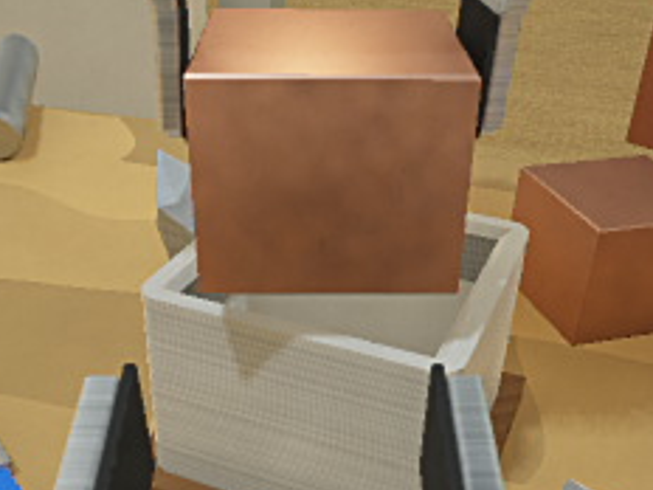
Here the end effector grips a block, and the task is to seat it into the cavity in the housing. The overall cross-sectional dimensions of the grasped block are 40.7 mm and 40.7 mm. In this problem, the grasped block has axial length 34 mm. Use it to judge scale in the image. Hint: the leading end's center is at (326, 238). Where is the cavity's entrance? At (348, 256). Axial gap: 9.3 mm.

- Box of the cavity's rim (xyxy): [175, 186, 500, 351]
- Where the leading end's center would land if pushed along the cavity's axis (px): (324, 284)
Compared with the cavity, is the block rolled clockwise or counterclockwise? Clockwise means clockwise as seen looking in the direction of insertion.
Counterclockwise
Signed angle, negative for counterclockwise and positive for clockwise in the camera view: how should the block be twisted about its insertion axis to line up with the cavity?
23°
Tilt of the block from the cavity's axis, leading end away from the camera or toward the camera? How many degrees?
Toward, 1°
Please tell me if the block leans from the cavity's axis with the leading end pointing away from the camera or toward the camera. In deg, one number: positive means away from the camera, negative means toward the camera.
-1
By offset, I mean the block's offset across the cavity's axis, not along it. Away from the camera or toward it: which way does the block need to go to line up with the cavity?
away
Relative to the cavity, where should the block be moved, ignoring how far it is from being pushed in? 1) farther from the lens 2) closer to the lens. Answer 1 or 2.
1
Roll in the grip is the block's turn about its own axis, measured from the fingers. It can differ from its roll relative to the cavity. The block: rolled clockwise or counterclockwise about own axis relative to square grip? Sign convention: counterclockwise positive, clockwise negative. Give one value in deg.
-9
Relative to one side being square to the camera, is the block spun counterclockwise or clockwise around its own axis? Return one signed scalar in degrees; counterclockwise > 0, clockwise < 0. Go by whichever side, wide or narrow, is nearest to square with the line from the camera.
+1
